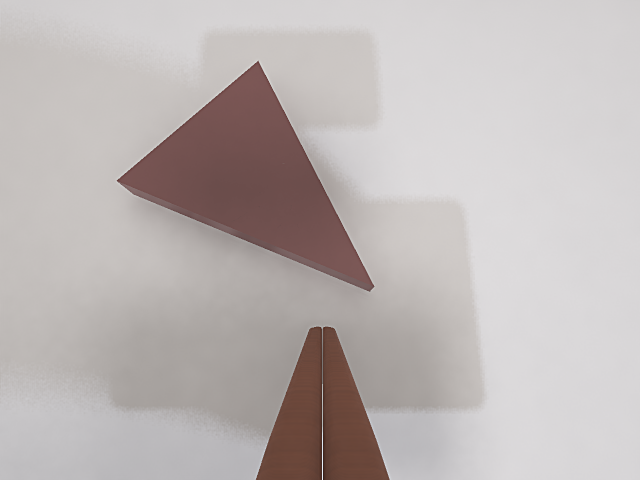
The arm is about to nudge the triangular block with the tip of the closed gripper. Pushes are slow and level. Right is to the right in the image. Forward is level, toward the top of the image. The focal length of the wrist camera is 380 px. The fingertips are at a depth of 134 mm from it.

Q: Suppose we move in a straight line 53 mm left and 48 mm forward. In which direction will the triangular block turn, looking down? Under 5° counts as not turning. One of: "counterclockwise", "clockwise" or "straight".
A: clockwise
